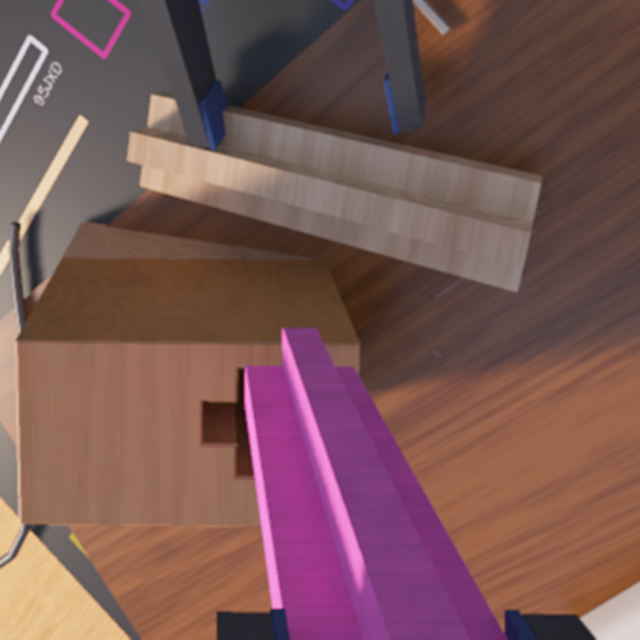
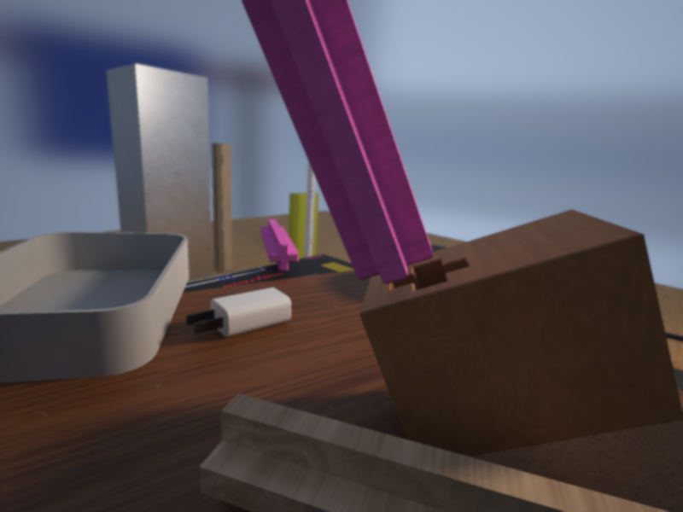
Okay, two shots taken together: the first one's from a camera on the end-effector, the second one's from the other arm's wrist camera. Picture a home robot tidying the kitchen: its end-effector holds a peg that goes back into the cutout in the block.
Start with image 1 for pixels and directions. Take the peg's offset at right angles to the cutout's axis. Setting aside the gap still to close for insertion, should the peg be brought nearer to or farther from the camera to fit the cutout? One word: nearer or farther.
farther

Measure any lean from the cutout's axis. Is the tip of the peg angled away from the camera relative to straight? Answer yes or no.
yes

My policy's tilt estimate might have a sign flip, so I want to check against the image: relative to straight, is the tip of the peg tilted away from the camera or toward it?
The tip is tilted away from the camera.

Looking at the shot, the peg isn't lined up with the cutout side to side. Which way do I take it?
Left

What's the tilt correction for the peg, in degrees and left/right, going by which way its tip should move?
2° right
